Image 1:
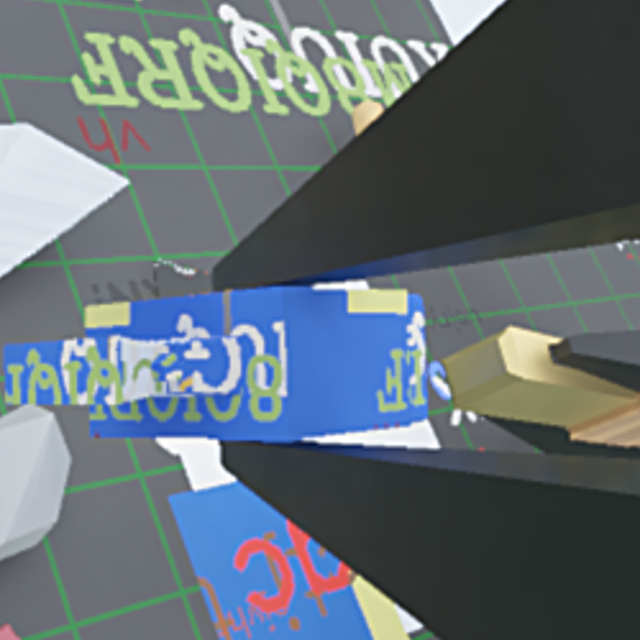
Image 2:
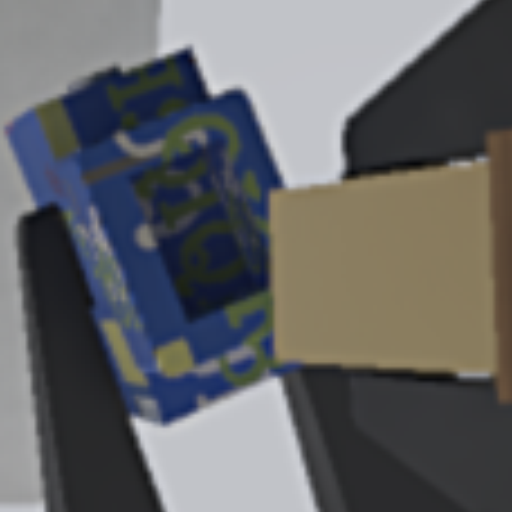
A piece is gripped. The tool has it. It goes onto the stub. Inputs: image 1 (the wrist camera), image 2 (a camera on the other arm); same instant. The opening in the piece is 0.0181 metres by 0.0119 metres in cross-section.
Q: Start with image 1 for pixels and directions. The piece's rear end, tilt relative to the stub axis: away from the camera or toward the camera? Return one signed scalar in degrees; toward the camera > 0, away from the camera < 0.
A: +5
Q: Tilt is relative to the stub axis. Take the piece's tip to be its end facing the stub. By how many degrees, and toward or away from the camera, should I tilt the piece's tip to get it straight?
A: 5 degrees, toward the camera.
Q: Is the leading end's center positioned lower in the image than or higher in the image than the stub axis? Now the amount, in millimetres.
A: lower, 2.6 mm
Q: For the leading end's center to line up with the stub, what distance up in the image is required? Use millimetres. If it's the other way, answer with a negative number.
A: +2.6
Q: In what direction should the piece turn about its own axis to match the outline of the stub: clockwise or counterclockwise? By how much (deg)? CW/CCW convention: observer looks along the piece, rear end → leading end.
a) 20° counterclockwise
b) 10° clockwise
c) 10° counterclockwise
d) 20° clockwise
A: a
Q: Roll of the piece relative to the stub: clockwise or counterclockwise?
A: clockwise
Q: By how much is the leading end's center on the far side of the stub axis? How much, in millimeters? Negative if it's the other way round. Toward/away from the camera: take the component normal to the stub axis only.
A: +4.8
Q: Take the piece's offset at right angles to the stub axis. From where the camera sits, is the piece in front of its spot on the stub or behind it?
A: behind
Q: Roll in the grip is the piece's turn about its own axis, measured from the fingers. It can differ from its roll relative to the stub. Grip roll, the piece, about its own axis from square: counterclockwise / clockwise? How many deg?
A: 0°
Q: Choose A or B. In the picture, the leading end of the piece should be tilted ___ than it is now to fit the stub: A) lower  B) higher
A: A
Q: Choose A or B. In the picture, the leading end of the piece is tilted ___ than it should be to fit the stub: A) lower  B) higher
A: B
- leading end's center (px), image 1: (359, 360)
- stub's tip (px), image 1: (475, 368)
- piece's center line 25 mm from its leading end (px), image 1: (265, 364)
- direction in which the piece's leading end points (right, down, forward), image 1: [0.68, -0.01, 0.73]
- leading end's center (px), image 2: (205, 230)
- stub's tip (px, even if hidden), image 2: (312, 274)
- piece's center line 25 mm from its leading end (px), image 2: (161, 237)
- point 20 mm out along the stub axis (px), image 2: (236, 277)
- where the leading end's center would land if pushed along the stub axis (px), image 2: (308, 220)
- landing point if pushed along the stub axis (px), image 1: (452, 377)
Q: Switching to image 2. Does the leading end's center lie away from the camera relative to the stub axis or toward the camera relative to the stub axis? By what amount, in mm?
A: 0.0 mm
